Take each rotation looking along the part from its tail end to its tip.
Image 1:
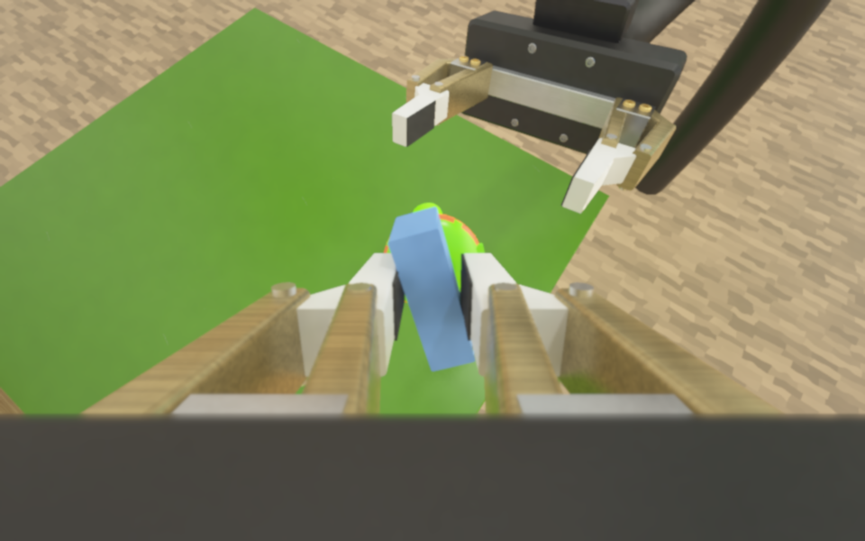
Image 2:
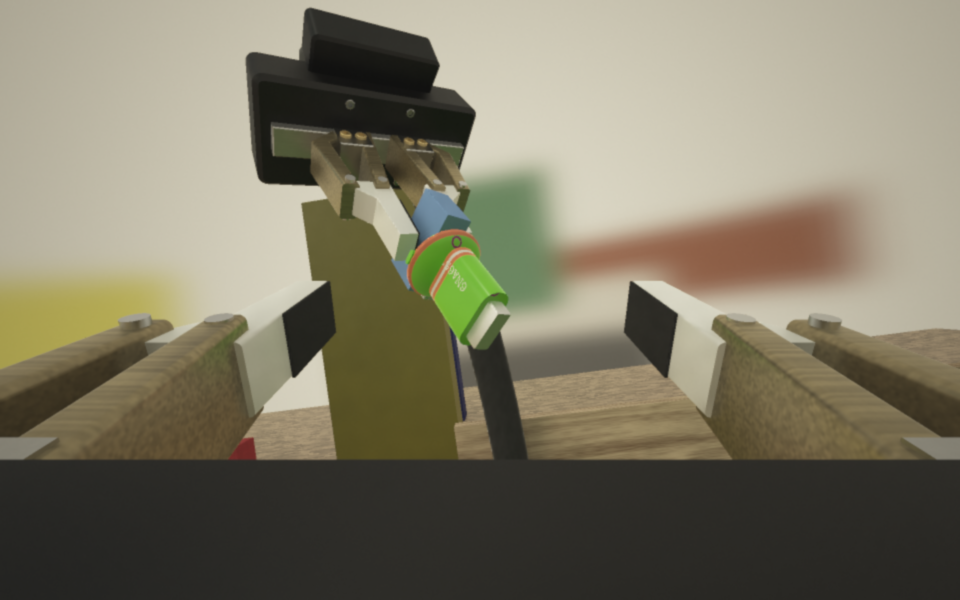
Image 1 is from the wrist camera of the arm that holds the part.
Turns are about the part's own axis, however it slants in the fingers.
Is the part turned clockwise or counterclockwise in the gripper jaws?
counterclockwise
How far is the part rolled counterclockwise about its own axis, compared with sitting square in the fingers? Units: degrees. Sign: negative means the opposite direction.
15
